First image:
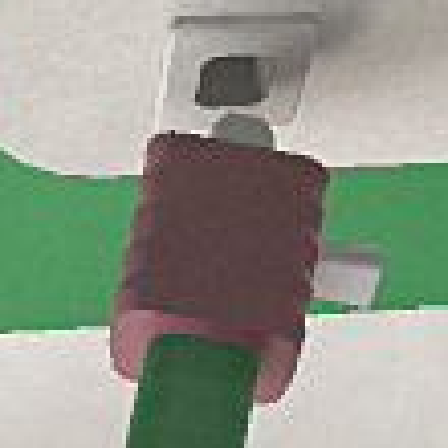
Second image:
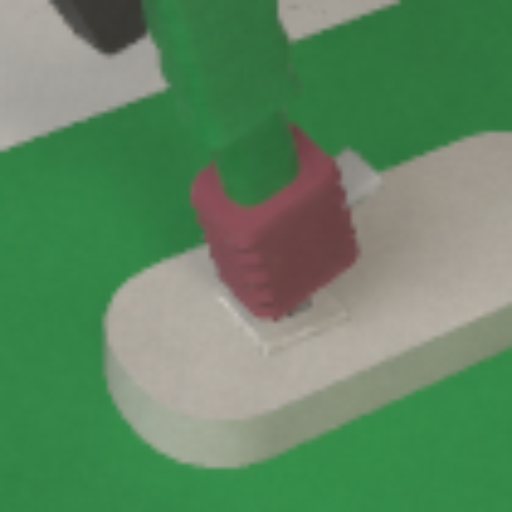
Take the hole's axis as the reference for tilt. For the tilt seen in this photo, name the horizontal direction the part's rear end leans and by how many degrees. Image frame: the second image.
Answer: Left, 13.0°

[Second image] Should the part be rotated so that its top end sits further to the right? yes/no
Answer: yes

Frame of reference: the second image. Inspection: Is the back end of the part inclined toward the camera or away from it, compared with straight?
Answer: The back end is inclined 12.8° toward the camera.

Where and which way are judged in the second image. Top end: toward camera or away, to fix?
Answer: away

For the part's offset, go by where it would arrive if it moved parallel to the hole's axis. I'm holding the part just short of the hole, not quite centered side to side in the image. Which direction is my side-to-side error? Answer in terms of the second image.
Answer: Rightward.

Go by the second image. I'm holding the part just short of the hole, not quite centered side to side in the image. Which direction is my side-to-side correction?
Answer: Leftward.

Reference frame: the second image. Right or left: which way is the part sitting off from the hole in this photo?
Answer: right

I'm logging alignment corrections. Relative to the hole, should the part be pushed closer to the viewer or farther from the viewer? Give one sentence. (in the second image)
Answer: It should be pushed farther from the viewer.
